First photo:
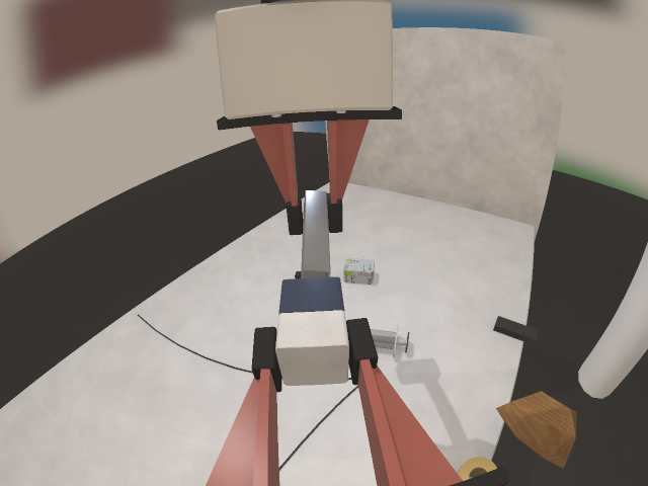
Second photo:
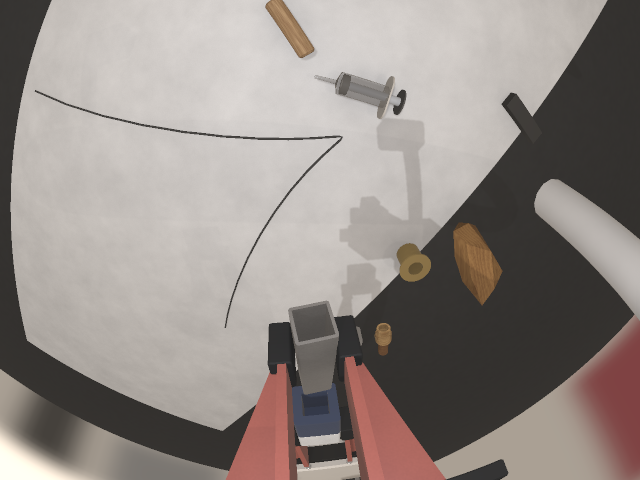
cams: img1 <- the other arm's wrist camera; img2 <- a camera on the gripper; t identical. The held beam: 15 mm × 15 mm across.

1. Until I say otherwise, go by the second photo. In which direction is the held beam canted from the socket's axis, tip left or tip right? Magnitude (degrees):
left, 1 degree
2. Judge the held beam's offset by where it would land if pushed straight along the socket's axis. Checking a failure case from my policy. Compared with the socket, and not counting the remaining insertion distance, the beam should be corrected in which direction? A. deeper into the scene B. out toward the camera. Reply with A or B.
B
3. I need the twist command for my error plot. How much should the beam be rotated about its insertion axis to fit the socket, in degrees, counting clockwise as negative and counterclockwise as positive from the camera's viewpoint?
-8°
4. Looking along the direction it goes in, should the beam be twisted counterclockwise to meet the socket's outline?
No.
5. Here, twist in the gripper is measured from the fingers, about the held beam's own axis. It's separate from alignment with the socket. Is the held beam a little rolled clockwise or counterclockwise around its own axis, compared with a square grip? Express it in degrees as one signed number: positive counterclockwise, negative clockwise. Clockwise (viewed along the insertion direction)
8
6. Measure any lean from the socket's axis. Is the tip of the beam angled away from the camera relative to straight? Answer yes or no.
yes
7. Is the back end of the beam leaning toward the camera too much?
Yes
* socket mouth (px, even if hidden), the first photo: (312, 299)
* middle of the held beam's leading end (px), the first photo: (315, 279)
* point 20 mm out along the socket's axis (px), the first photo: (312, 273)
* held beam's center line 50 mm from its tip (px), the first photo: (315, 216)
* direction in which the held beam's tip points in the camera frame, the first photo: [0.01, 0.73, -0.69]
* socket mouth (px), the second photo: (315, 403)
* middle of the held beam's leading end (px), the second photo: (314, 379)
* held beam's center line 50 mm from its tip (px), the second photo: (313, 342)
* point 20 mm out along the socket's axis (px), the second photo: (312, 387)
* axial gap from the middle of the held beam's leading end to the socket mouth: 20.9 mm
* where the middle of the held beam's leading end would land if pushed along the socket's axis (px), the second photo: (316, 396)
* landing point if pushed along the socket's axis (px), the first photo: (316, 306)
